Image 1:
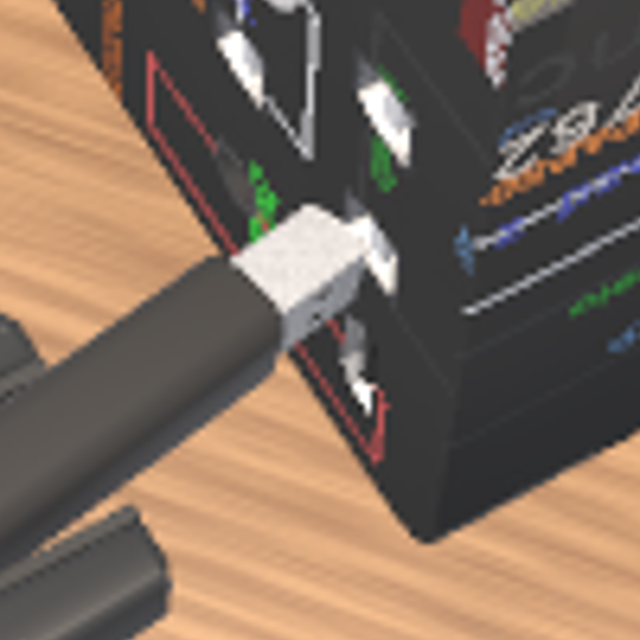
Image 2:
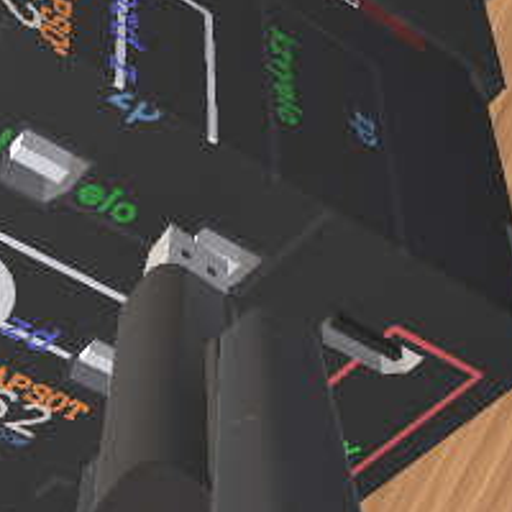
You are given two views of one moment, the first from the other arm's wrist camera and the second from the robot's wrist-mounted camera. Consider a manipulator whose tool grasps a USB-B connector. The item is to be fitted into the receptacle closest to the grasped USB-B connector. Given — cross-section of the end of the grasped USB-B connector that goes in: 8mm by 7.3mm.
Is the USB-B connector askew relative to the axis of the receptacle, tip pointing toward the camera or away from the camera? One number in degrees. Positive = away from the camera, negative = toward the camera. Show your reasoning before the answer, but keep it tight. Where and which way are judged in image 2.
If it were straight, the USB-B connector would be seen about 43° from end-on
It's seen about 25° from end-on
Its back end leans 43 - 25 = 18° toward the camera, so its tip points away from the camera
So: +18
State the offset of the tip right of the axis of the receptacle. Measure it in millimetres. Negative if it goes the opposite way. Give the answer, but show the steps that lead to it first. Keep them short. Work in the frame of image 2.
Tip at [181, 265], receptacle at [213, 263]
Gap along the axis ≈ 4.9 mm
Pushed straight in, it lands at [181, 237]
Its miss has a component of 32.0 px left
Scale that way ≈ 8.43 px/mm
Offset = 32.0 / 8.43 = 3.8 mm
So: -3.8
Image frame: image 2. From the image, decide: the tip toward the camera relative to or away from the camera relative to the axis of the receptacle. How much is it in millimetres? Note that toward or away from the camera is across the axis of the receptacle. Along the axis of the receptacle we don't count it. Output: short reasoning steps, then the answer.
Image 2: tip at [181, 265], receptacle at [213, 263]
Image 1: tip at [334, 246], receptacle at [370, 242]
Let g be the gap along the axis, d the offset away from image 2's camera, and s the offset to the right in image 2
s ≈ -3.8 mm
In image 2 it looks 0.1 mm out along the axis: 0.68 g + 0.73 d + 0.01 s = 0.1
In image 1 it looks 3.1 mm out along the axis: 0.96 g + 0.25 d + 0.14 s = 3.1
Solving: g = 4.9 mm, d = -4.4 mm
So: 4.4 mm toward
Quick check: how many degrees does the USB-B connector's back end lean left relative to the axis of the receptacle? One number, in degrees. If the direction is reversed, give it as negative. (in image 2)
+2
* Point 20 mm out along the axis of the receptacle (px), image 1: [183, 339]
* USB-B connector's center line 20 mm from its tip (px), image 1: [179, 360]
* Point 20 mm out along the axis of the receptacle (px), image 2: [217, 387]
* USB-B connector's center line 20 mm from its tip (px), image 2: [175, 347]
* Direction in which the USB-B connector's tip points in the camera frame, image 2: [0.03, -0.51, 0.86]
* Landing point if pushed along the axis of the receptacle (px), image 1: [380, 222]
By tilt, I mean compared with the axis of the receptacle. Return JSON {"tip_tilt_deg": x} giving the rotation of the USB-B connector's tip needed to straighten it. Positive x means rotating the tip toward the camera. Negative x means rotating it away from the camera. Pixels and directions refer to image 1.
{"tip_tilt_deg": 17}
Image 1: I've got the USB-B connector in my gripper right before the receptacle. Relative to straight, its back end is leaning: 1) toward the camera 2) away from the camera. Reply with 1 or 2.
1
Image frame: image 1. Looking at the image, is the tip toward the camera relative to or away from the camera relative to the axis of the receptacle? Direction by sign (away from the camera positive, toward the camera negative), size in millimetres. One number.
-5.6
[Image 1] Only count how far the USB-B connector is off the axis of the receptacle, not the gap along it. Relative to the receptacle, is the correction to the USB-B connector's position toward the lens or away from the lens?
Away from the lens
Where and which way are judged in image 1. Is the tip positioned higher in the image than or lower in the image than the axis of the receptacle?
Higher
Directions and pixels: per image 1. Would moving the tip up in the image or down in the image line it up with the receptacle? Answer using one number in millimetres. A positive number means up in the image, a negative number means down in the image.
-1.2
